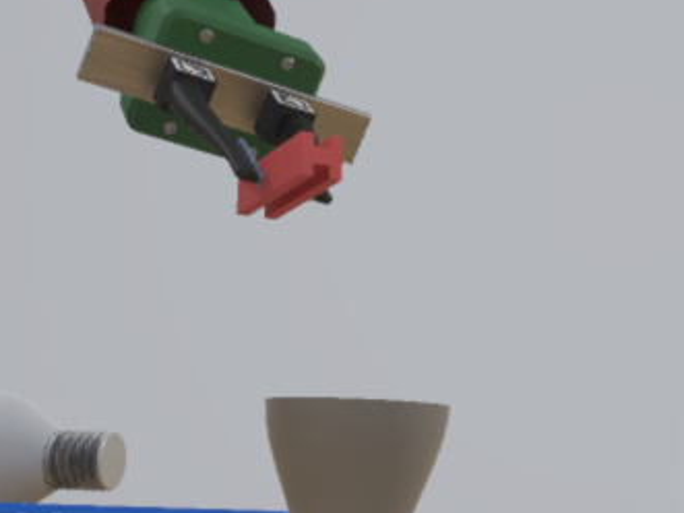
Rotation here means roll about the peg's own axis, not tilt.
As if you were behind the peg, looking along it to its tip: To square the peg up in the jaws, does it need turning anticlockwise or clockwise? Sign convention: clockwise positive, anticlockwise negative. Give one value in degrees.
-8
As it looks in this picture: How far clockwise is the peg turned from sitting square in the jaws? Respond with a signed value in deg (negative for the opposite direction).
-8
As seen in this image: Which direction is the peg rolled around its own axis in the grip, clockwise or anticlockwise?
Anticlockwise
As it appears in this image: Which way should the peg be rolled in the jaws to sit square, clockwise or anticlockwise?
Clockwise
